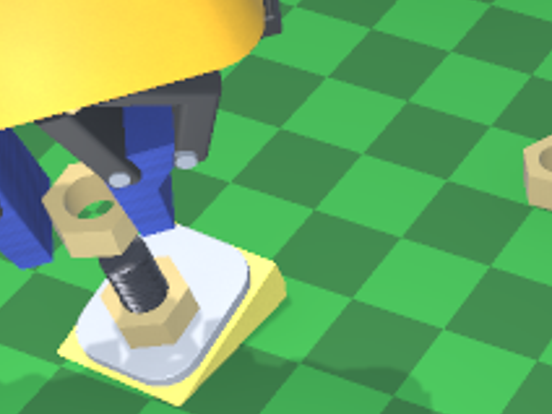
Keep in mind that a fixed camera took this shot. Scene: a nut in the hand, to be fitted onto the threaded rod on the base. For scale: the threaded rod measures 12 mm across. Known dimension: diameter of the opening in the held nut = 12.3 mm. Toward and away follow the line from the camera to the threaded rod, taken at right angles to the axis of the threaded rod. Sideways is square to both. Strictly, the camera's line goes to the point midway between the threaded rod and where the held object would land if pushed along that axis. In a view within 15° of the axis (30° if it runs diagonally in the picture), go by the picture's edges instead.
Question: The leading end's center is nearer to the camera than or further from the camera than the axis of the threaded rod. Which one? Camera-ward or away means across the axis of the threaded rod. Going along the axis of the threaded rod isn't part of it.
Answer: nearer
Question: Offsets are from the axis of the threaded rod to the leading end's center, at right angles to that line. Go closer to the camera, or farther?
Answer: Farther.
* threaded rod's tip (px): [121, 251]
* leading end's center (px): [100, 222]
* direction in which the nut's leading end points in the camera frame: [0.06, 0.58, 0.81]
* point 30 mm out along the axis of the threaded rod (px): [80, 180]
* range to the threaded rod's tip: 54.1 cm
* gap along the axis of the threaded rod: 1.60 cm
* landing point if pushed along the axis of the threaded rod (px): [122, 259]
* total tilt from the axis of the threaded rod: 5°
